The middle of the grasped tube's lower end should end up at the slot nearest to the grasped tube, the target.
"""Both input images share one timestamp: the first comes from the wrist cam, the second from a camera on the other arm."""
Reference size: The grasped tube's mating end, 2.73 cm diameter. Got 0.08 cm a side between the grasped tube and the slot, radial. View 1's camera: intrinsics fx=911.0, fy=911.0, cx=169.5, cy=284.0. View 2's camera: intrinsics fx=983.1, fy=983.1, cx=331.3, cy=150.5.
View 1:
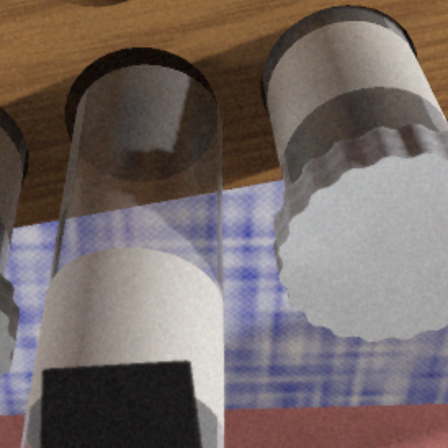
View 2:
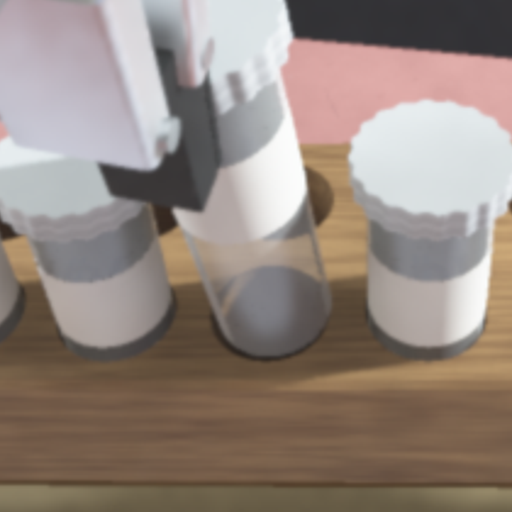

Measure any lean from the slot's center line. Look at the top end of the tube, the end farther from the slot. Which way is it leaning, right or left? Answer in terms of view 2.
Left

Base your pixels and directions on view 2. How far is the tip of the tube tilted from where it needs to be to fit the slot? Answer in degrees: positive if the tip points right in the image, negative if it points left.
+6°

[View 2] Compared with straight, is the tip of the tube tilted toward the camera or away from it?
The tip is tilted 6° away from the camera.

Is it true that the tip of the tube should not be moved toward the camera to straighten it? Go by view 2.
No

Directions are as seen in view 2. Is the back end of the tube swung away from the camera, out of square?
No

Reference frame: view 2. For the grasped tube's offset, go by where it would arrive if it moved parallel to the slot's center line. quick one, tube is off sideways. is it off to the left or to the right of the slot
to the right

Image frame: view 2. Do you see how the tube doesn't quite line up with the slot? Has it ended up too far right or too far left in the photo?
It's ended up too far right.

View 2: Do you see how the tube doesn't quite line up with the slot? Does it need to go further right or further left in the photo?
It needs to go further left.
